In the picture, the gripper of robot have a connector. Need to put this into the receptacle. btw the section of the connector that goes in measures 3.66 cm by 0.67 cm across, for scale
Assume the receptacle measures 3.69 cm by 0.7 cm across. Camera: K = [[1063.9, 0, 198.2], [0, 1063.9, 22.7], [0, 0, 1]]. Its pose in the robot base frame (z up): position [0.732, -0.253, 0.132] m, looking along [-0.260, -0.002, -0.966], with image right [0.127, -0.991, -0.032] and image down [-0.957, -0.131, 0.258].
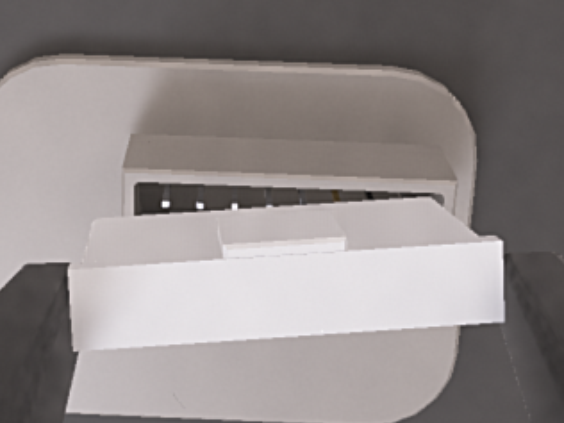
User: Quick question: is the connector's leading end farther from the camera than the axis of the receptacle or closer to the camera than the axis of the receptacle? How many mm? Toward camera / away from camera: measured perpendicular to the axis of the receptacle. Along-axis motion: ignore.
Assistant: 3.6 mm closer
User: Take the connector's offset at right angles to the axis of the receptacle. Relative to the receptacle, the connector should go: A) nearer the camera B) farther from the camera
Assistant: B
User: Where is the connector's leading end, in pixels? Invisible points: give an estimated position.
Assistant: (265, 237)
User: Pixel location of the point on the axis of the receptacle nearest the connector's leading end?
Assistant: (293, 266)
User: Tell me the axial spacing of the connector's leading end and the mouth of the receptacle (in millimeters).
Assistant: 12.9
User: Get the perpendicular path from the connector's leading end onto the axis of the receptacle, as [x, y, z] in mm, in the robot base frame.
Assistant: [-2.9, -3.5, 0.0]
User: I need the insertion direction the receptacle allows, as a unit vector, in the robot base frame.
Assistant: [0.00, 0.00, -1.00]
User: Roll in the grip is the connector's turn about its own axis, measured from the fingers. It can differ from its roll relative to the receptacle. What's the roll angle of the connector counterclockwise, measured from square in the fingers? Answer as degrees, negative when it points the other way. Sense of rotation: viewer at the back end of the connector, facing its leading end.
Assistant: +1
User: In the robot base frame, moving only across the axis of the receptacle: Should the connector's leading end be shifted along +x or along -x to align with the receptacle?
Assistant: -x
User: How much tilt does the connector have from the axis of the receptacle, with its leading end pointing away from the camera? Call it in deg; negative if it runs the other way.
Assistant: +12
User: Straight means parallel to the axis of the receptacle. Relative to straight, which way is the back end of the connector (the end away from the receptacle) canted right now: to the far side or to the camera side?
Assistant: Camera side
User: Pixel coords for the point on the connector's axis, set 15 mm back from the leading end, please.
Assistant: (281, 277)
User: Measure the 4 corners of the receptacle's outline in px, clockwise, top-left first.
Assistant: (133, 181), (444, 193), (439, 247), (133, 234)
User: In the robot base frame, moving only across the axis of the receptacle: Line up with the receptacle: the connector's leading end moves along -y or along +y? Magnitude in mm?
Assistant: 3.5 mm -y
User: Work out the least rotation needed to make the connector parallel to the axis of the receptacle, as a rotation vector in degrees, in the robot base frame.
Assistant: [-2, -13, 0]
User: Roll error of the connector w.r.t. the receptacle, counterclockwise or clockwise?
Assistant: counterclockwise
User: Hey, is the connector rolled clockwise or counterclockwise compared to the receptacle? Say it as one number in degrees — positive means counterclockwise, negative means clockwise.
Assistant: +5
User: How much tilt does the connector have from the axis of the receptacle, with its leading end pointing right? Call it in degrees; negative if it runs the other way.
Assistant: -5
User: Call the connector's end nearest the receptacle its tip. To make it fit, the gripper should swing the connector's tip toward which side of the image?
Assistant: Right
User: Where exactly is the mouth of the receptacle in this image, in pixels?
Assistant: (287, 214)
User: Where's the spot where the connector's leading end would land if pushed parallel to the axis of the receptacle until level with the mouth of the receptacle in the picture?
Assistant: (262, 188)
